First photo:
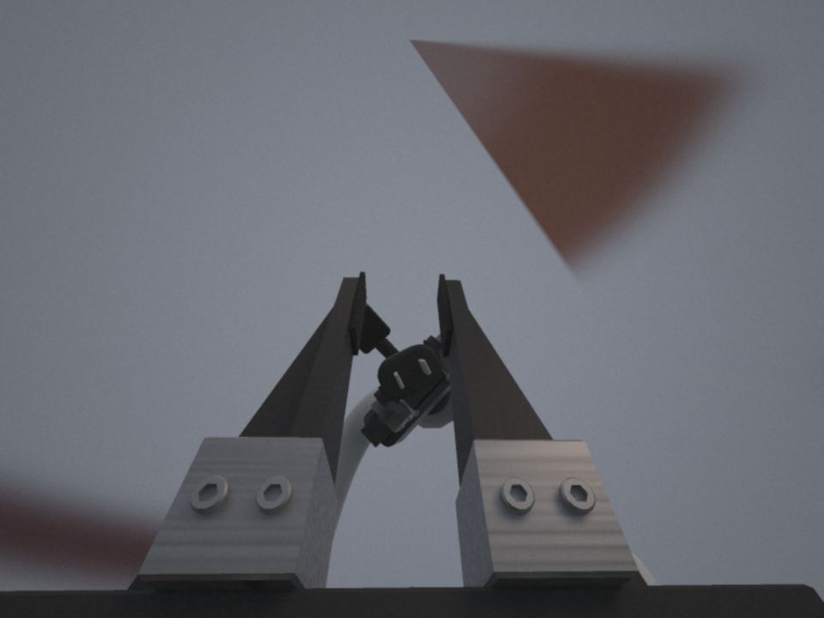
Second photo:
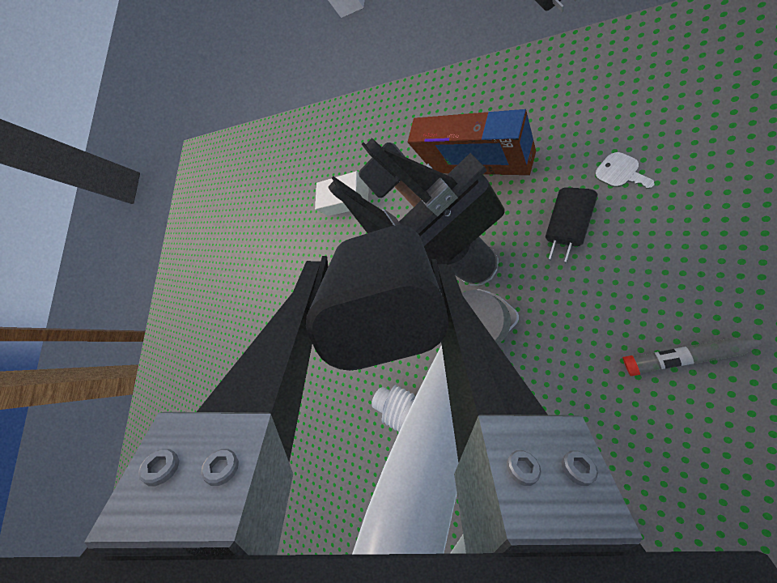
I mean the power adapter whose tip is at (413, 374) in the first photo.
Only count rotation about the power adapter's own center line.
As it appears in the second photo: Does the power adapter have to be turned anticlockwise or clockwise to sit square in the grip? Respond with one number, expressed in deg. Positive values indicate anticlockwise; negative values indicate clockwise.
-19
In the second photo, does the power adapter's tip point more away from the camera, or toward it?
away
